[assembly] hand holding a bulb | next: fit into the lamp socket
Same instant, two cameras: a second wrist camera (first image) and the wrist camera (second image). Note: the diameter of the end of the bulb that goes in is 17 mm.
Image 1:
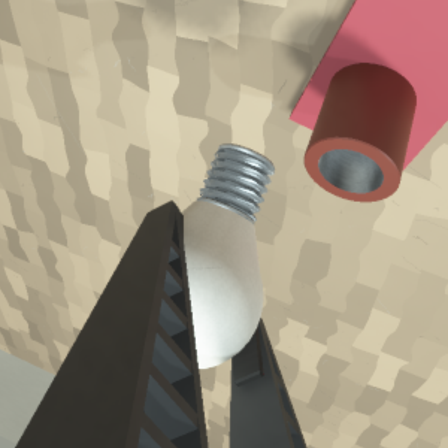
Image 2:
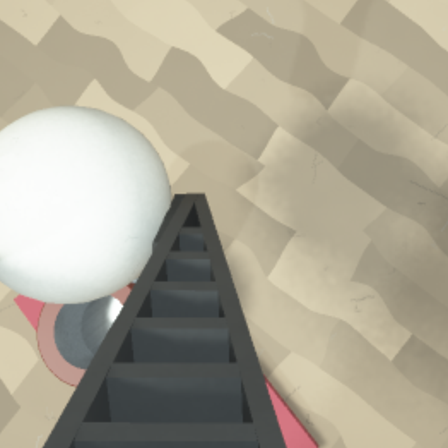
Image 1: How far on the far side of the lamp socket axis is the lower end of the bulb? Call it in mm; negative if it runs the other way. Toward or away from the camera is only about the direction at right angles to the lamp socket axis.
-6
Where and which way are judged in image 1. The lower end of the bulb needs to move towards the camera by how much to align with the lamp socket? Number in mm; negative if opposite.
-6
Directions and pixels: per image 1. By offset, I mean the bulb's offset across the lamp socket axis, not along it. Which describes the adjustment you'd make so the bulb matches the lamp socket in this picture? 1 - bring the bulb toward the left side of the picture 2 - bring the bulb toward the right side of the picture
2
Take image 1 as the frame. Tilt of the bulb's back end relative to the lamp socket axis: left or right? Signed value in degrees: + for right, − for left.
-0.1
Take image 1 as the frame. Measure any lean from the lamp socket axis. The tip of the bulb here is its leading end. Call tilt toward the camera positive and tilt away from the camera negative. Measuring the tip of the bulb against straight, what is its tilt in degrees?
+20.3°
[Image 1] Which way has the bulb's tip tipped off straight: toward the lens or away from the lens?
Toward the lens, by 20.3°.
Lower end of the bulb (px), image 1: (247, 156)
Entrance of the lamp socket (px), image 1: (350, 171)
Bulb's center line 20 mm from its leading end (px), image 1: (219, 225)
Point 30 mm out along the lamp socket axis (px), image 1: (324, 261)
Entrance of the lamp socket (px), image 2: (91, 329)
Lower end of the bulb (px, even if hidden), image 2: (175, 258)
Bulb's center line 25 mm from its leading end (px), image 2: (112, 225)
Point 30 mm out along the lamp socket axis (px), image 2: (34, 340)
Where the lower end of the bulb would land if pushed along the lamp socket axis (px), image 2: (189, 260)
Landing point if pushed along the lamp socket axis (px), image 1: (261, 123)
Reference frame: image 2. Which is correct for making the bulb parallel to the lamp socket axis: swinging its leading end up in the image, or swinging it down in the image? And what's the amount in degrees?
14.6° up
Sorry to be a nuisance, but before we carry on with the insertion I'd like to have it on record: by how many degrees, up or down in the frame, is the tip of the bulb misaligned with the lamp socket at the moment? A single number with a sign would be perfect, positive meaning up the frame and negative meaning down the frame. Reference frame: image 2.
-14.6°
